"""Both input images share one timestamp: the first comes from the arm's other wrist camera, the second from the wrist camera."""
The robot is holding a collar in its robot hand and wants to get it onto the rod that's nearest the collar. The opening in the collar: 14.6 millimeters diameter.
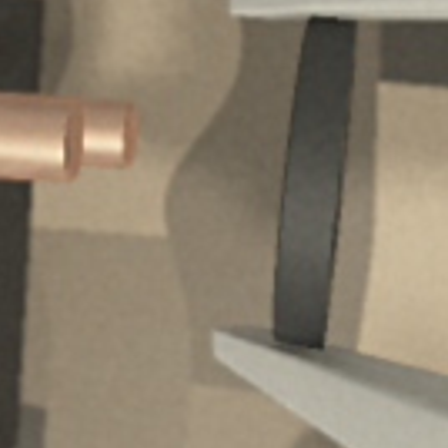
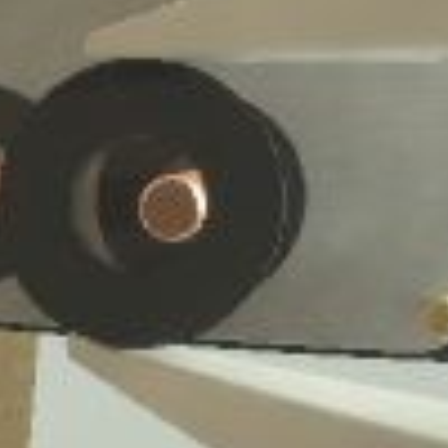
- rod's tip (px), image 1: [77, 142]
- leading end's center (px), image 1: [292, 175]
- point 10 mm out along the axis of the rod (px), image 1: [178, 150]
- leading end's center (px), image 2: [143, 203]
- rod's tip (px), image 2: [171, 208]
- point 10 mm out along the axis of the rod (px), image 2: [160, 212]
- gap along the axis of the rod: 20.9 mm
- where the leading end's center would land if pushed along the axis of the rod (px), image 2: [168, 195]
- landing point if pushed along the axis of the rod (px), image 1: [77, 158]
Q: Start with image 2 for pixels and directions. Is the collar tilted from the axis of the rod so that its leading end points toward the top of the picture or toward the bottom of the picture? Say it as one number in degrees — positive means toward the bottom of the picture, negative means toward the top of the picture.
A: 3
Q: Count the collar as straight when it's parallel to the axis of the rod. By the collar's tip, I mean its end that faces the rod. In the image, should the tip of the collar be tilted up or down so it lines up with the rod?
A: up
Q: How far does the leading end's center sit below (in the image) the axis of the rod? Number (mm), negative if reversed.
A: -1.6
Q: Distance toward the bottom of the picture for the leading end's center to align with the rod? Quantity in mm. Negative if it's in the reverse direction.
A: 1.6
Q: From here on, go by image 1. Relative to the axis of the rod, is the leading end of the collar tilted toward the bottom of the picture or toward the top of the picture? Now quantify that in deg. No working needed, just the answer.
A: 3° up
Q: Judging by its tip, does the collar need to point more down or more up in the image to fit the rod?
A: down
